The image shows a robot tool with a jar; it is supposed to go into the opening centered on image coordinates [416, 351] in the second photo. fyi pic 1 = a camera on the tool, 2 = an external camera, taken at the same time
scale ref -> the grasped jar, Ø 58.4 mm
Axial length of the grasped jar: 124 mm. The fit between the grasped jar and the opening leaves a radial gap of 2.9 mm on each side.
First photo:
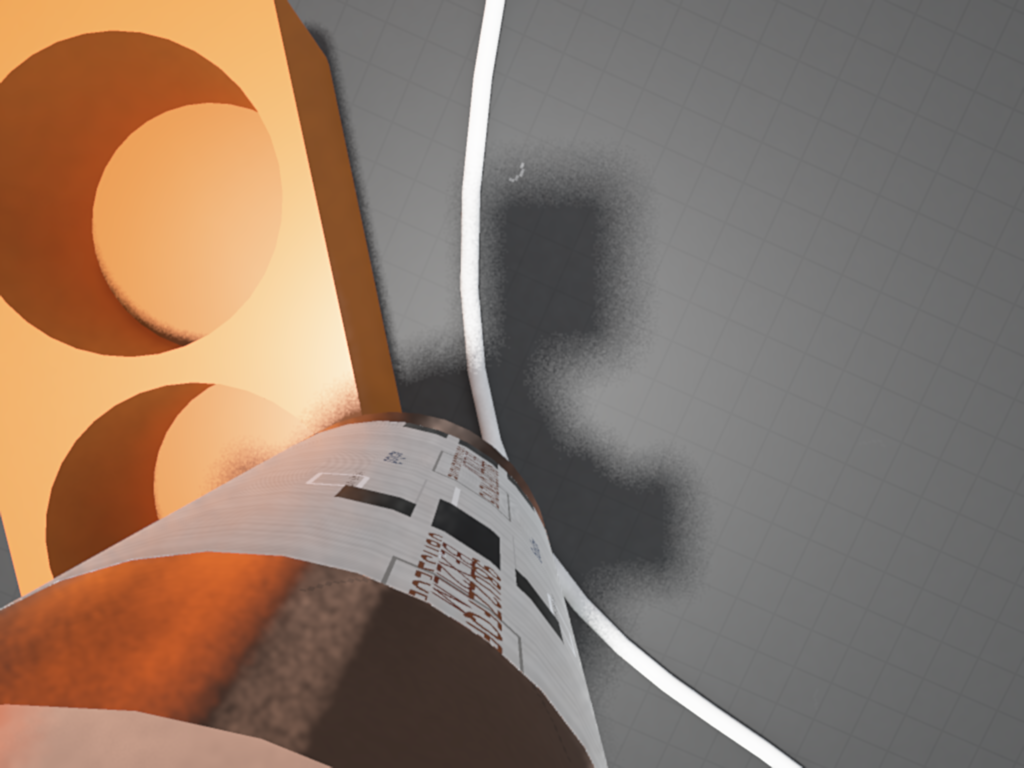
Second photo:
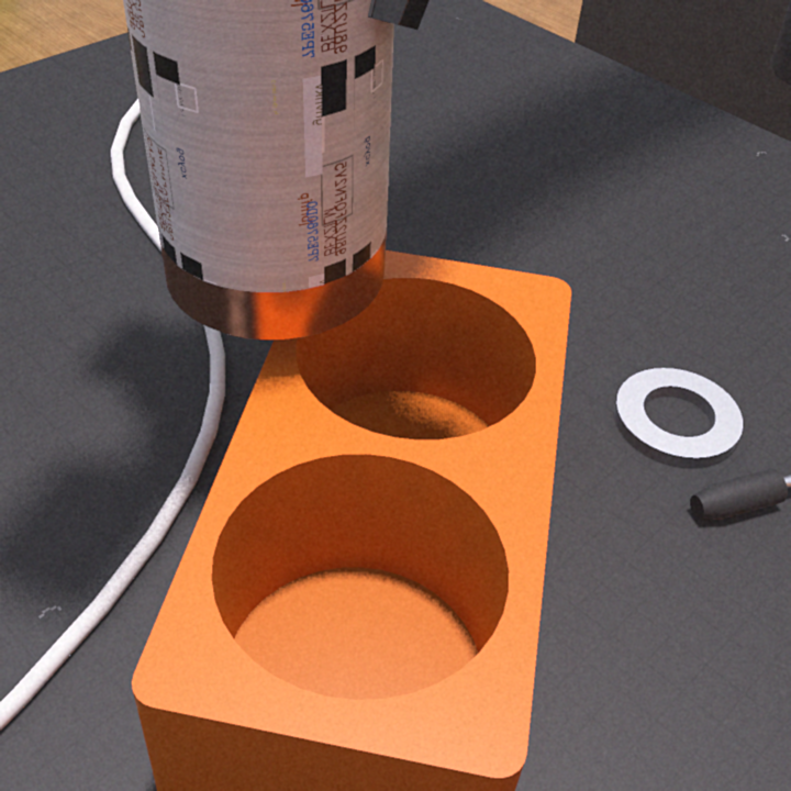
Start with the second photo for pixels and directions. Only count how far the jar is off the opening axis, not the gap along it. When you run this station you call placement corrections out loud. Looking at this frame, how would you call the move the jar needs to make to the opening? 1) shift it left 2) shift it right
2
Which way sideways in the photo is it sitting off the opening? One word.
left
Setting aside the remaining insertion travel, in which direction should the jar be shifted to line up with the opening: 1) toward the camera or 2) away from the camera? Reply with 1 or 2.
1
